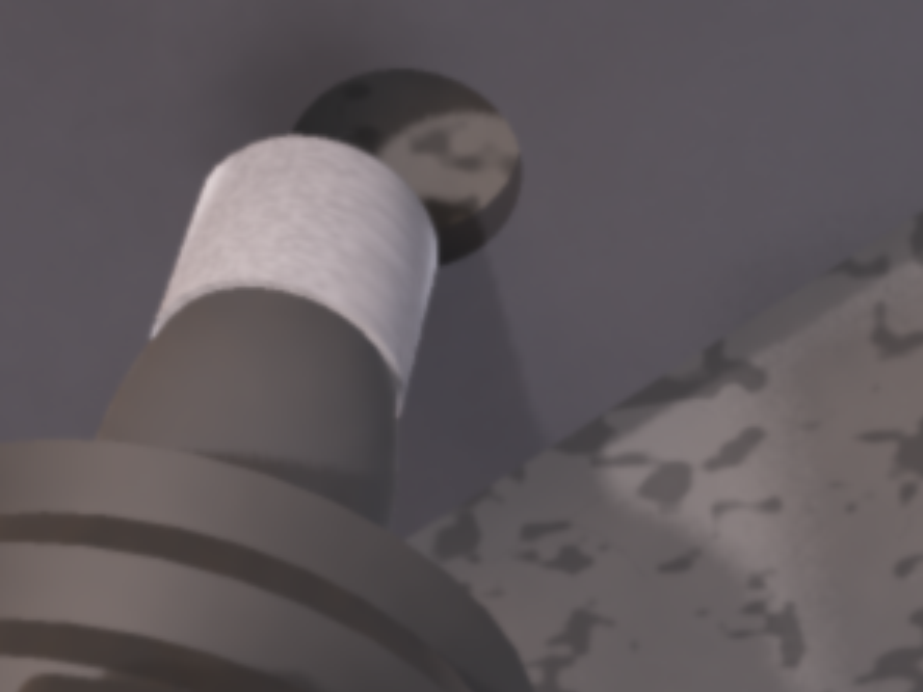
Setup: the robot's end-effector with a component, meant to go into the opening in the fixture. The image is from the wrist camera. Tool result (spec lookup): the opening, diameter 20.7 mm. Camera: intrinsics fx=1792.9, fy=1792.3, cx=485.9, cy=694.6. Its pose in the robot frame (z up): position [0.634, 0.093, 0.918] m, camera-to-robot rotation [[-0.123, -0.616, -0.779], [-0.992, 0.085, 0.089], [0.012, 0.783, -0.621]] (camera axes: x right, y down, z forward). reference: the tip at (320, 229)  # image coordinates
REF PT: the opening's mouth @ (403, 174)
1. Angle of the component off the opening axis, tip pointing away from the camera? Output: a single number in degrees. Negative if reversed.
-6
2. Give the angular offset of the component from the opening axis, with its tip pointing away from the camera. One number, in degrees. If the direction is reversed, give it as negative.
-6
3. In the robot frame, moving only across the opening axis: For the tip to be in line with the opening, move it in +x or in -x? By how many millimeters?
1.1 mm -x
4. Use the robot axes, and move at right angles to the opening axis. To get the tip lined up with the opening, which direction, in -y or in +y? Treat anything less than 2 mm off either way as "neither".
-y
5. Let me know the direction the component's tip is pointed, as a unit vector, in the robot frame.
[0.06, -0.17, -0.98]
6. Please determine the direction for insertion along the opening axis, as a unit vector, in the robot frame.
[0.00, 0.00, -1.00]
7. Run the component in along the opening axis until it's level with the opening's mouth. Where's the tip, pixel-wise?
(324, 172)
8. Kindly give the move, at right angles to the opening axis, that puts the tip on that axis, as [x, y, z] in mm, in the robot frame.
[-1.1, -6.7, 0.0]
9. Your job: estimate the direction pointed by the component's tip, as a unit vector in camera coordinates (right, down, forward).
[0.15, -0.82, 0.55]
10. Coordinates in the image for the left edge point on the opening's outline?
(284, 165)
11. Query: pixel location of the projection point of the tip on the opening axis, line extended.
(402, 232)
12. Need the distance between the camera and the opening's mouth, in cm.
16.3 cm
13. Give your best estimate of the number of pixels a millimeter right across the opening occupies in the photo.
11.5
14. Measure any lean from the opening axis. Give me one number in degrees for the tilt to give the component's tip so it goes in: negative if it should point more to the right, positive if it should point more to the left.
+9°
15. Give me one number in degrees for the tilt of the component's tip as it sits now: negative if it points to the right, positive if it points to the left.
-9°
